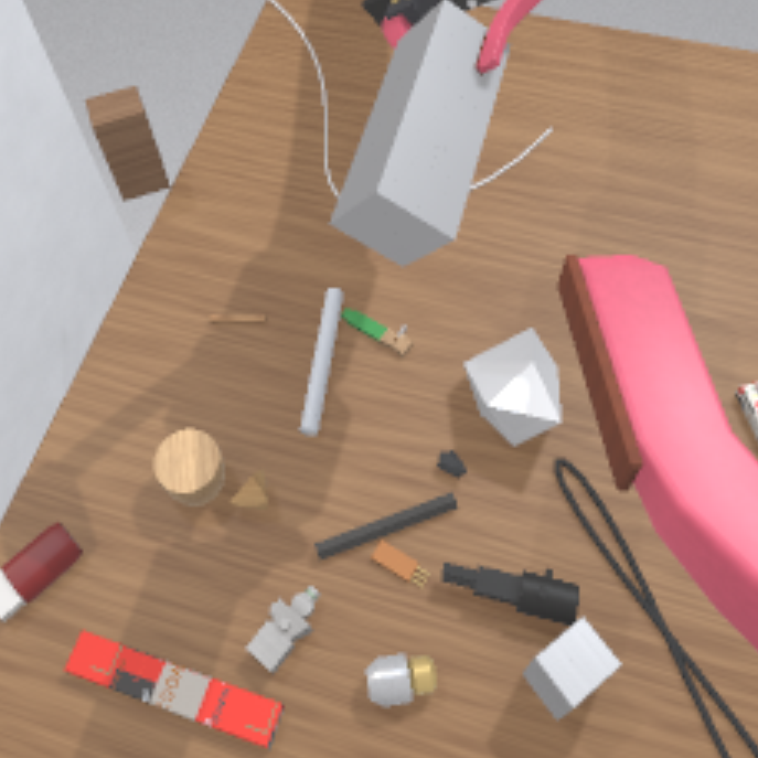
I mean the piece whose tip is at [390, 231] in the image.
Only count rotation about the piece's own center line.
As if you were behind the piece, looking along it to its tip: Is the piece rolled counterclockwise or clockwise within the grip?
Clockwise
